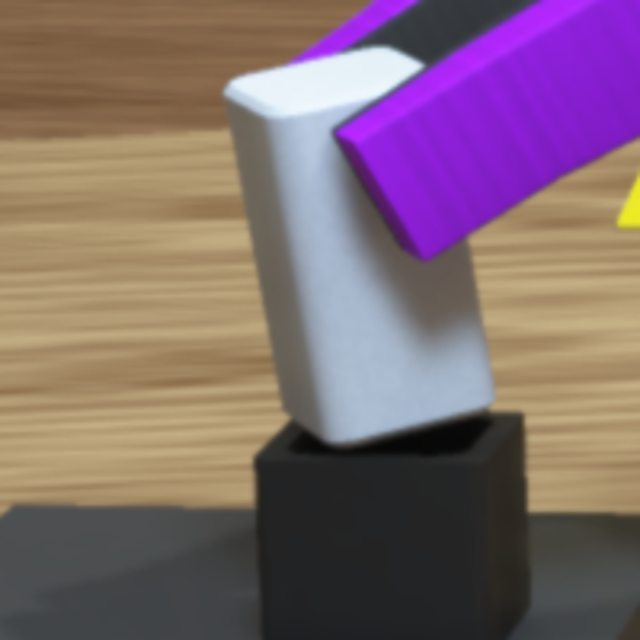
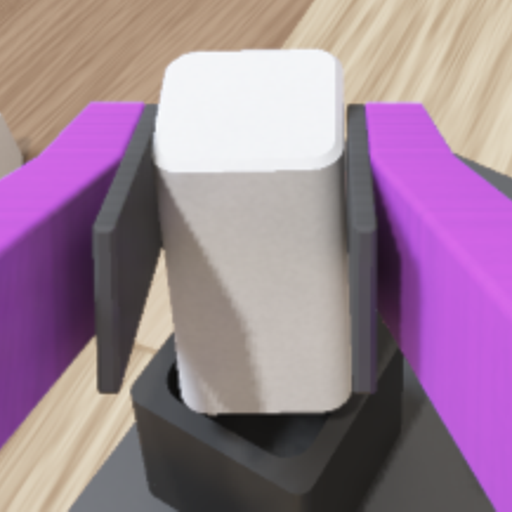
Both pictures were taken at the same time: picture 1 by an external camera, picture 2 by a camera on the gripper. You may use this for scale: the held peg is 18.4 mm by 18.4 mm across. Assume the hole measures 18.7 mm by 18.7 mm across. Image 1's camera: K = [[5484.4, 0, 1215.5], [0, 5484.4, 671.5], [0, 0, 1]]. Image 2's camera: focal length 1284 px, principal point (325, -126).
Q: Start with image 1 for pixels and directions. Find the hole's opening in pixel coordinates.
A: (391, 435)
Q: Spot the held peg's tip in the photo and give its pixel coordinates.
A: (390, 411)
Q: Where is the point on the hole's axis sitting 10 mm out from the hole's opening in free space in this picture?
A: (387, 338)
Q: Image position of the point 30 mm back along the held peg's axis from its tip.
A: (338, 124)
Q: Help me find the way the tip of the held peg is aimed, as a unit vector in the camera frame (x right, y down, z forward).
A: [0.12, 0.93, 0.34]
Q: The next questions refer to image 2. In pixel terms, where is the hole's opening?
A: (269, 360)
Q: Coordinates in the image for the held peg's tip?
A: (269, 347)
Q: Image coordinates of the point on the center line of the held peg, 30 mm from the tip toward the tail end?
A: (253, 140)
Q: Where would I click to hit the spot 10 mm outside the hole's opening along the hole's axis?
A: (266, 307)
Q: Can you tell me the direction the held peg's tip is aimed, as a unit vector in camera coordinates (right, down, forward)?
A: [0.03, 0.88, 0.48]
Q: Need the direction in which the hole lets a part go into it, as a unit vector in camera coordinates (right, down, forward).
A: [0.02, 0.80, 0.60]
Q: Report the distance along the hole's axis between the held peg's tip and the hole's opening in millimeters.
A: 2.4 mm
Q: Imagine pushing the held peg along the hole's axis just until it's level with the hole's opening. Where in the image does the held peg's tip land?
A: (270, 360)
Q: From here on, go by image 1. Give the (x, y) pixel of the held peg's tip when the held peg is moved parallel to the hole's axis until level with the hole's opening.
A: (391, 434)
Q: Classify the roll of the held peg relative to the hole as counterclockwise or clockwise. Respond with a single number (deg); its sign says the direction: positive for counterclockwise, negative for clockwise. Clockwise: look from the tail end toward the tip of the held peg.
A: 30.7
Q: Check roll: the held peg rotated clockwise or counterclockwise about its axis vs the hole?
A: counterclockwise
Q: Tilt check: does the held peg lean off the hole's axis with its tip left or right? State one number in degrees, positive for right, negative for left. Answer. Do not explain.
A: 7.4
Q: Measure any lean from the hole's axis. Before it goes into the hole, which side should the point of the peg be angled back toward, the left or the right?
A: It should be angled back toward the left.
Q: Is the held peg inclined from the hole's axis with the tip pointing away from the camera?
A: yes
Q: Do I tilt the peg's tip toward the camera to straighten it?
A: Yes.
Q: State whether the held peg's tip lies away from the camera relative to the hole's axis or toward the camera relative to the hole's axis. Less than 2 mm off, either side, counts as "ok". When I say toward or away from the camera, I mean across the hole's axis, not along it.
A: ok
